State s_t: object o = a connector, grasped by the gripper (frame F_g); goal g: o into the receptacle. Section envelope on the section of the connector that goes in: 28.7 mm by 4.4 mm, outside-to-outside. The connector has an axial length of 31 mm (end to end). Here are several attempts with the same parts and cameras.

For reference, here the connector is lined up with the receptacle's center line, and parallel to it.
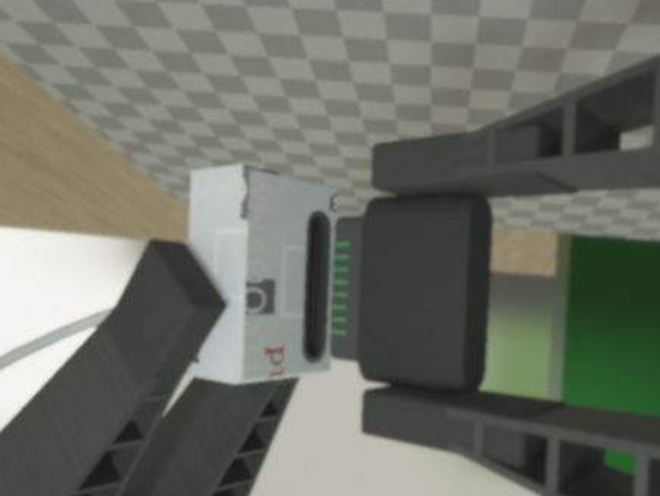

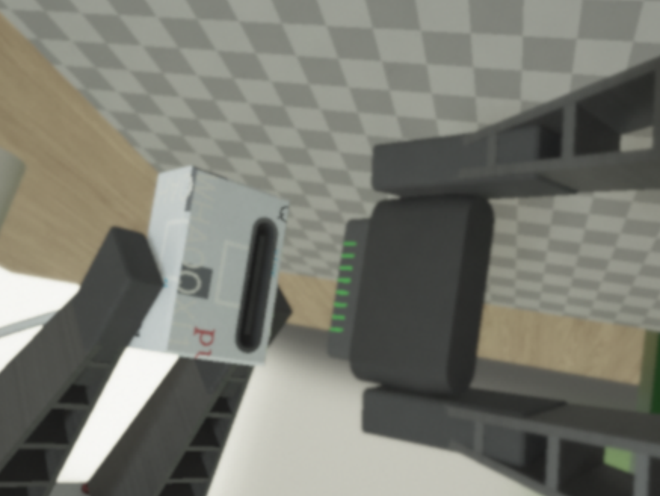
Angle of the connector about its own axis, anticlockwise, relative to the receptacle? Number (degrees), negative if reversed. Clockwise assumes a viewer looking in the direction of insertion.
0
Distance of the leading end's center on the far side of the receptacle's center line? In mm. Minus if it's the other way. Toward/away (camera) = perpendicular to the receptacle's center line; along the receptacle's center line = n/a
+2.5
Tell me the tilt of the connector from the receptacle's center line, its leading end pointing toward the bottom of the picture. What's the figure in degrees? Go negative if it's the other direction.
-1
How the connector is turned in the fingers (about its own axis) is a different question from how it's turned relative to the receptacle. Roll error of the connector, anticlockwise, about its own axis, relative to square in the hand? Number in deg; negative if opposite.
-9
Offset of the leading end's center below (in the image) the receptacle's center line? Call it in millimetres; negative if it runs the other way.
+0.6
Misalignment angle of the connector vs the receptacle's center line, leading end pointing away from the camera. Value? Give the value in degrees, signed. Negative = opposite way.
-2
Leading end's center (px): (343, 288)

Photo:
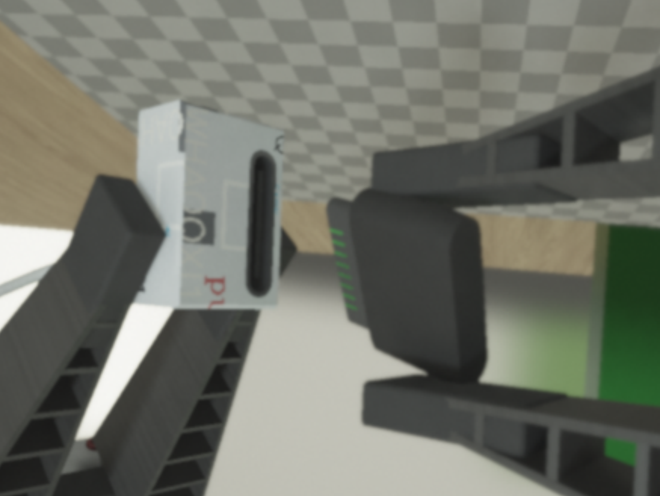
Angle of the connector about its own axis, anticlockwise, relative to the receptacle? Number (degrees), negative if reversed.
+31
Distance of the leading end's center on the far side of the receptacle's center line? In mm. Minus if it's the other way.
+4.3
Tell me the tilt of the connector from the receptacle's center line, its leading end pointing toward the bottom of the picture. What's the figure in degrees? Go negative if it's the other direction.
-14
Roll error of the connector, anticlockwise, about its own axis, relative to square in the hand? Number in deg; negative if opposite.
+31
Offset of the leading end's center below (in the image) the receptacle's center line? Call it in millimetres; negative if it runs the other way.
+8.3
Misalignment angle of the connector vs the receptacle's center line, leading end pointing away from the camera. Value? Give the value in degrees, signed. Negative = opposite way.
+2
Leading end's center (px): (343, 262)

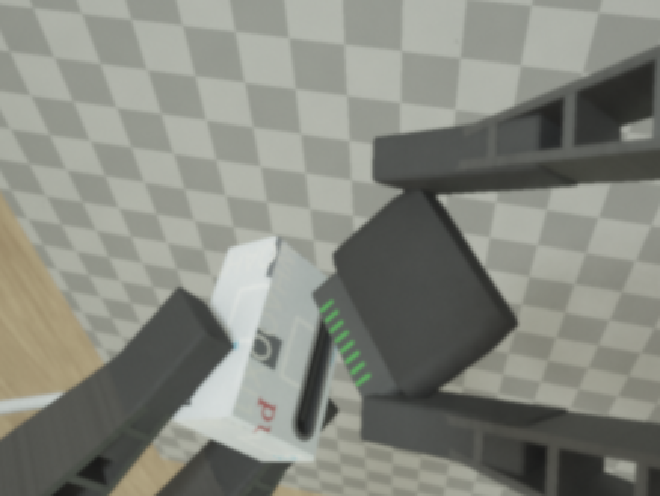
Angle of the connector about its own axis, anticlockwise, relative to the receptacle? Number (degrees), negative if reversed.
+20
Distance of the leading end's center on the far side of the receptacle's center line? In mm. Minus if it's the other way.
-6.8
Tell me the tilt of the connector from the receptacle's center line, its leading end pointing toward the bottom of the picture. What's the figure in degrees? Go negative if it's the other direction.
+29
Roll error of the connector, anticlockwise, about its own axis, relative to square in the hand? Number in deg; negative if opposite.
-11
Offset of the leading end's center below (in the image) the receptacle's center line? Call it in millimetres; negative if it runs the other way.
-3.5
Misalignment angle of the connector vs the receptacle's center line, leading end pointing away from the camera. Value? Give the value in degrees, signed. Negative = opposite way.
-7
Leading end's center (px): (343, 349)

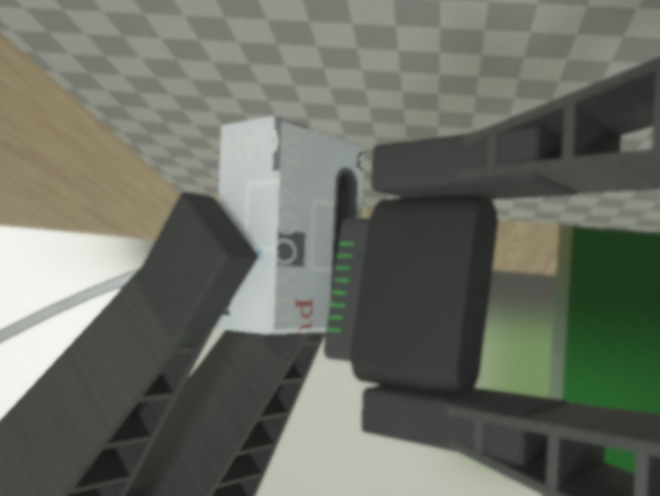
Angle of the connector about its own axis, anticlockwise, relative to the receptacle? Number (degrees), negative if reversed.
-9
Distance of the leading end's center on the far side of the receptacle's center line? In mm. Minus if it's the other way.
-4.7
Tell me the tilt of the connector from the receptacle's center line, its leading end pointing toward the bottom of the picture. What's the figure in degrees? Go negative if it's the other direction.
0
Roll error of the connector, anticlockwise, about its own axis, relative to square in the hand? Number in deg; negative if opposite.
-9
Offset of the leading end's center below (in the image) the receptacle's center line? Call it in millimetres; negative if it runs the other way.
+9.1
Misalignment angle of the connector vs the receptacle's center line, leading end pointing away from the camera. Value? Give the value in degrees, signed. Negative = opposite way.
0
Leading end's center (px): (338, 288)

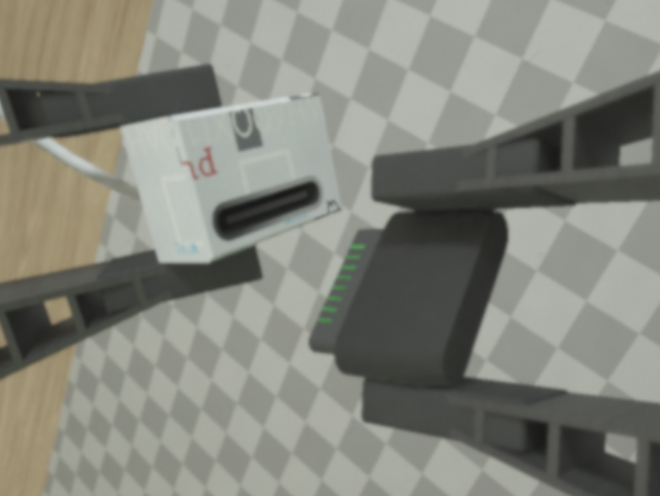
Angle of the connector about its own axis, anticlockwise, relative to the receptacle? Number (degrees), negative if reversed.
+38
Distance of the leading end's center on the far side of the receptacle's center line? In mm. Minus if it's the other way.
+6.3
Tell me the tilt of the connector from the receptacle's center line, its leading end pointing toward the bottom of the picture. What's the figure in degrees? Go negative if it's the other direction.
0
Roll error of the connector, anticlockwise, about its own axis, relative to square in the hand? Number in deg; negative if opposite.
-32
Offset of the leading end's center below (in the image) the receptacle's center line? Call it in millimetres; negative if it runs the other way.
+16.7
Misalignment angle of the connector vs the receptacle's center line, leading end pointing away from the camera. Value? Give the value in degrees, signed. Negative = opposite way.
0
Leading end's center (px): (338, 288)

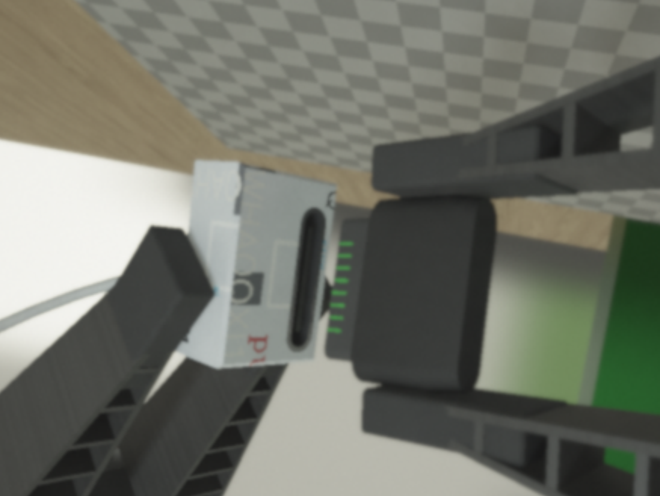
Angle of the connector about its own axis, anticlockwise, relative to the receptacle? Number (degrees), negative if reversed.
-9
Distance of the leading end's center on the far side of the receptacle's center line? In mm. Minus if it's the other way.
-2.5
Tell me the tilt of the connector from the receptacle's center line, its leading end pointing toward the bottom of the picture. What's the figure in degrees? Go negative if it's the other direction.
+7
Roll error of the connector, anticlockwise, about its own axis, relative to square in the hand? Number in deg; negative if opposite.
-9
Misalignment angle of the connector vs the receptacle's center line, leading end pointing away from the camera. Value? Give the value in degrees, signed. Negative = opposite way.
-3
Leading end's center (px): (338, 288)

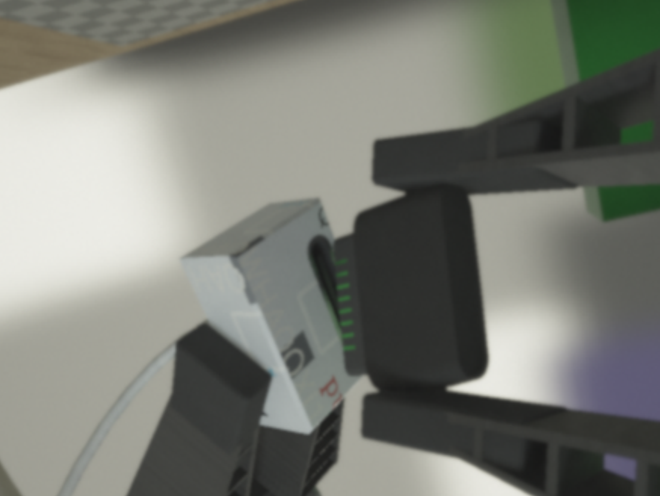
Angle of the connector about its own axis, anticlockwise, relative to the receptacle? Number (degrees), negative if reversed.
-31
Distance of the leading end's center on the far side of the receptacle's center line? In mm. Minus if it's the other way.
-2.1
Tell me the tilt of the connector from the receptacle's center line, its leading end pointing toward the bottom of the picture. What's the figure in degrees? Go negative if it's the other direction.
+9
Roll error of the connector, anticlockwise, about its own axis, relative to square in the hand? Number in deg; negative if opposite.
+1
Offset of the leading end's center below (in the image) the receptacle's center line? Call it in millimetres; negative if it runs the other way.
+0.3
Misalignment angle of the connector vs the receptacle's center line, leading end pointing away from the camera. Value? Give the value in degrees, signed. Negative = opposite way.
+9
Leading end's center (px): (346, 306)
